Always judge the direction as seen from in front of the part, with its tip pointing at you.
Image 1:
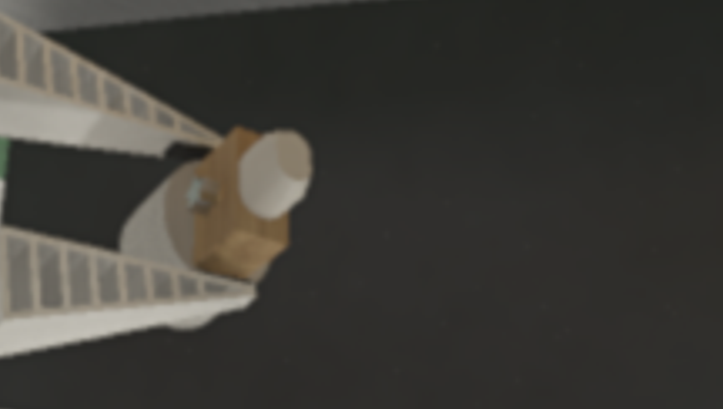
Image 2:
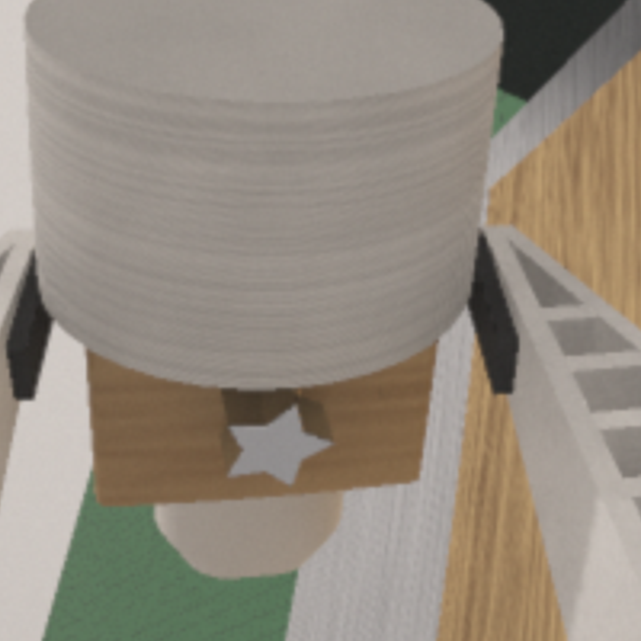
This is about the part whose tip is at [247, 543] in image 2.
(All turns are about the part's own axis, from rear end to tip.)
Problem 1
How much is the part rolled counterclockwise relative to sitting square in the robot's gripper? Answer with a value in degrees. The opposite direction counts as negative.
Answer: -8.1
